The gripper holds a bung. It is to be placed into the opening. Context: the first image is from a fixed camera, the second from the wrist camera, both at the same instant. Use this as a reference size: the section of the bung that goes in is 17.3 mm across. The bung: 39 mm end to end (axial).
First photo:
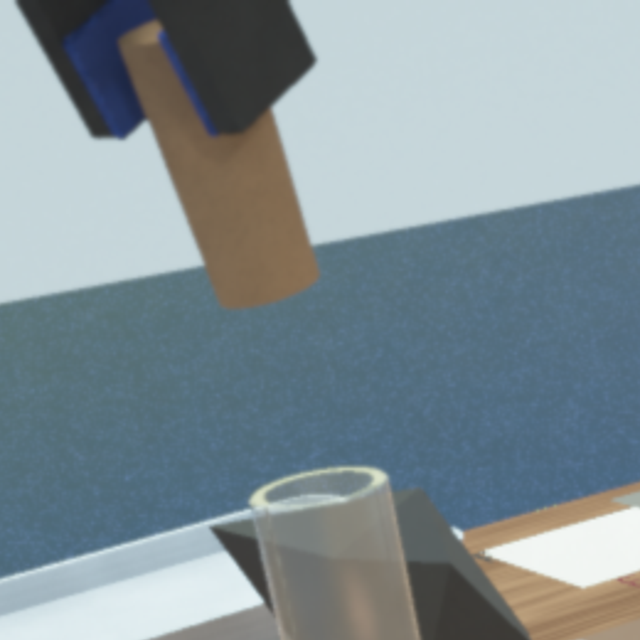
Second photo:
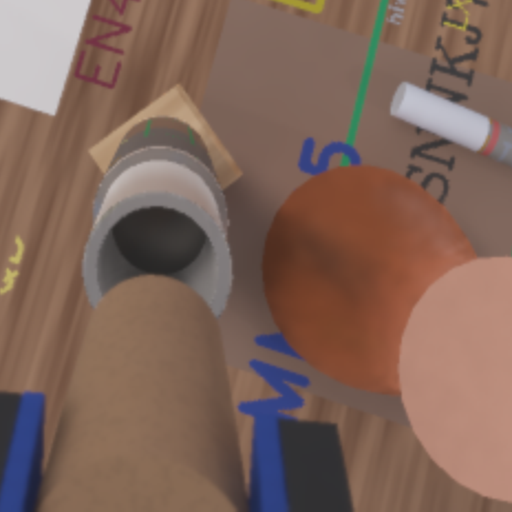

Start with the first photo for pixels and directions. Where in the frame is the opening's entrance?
(318, 487)
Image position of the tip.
(269, 288)
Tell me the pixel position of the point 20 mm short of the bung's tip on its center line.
(225, 156)
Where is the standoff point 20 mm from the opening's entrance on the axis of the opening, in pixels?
(292, 361)
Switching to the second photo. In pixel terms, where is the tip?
(153, 344)
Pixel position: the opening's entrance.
(157, 270)
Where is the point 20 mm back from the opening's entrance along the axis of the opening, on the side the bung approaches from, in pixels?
(155, 305)
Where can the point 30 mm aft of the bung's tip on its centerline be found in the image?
(143, 504)
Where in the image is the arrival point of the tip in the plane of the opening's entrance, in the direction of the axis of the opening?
(157, 281)
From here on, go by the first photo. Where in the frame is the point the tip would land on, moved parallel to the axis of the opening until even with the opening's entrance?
(312, 490)
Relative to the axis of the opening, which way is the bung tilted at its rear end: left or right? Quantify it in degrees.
Left, 7°
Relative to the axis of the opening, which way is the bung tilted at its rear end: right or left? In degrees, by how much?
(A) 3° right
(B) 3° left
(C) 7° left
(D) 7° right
C
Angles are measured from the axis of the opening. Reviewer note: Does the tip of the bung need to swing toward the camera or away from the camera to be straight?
The tip needs to swing 6° toward the camera.
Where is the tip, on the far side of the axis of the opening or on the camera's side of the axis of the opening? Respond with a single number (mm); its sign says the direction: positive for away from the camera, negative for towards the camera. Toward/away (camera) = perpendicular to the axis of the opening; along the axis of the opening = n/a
-1.0
